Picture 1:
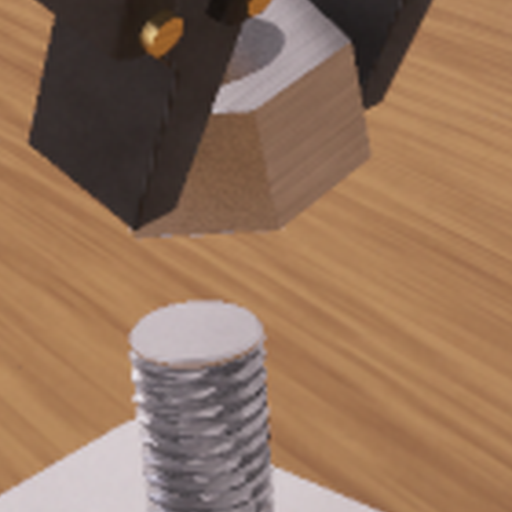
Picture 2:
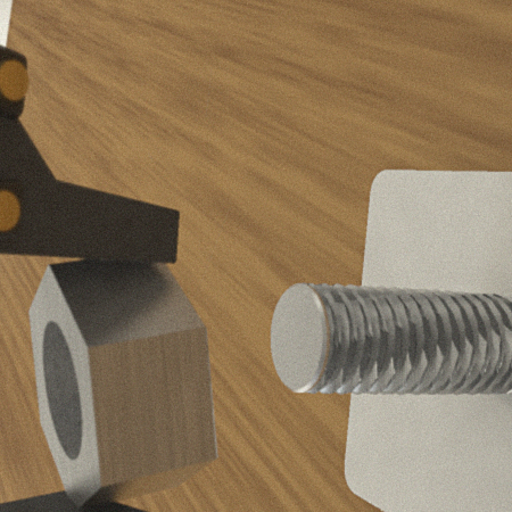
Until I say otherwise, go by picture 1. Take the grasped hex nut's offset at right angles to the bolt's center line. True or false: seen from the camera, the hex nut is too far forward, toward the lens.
True
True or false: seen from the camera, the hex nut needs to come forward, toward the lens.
False
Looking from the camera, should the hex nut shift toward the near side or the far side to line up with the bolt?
Far side
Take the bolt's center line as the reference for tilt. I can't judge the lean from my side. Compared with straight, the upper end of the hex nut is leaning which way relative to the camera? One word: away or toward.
toward
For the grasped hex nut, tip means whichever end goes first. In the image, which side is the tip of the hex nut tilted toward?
Right
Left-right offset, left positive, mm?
-7 mm
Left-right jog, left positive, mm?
7 mm
